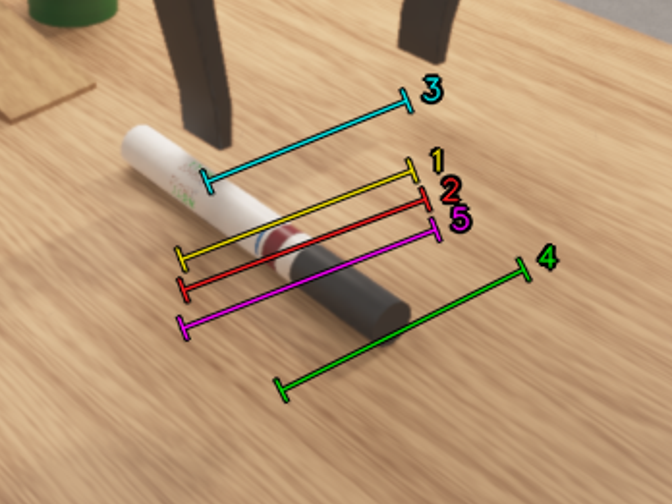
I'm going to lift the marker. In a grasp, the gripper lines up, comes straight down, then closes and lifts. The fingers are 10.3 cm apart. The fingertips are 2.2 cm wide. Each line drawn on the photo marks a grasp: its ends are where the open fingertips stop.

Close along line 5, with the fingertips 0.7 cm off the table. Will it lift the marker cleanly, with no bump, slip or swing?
Yes.
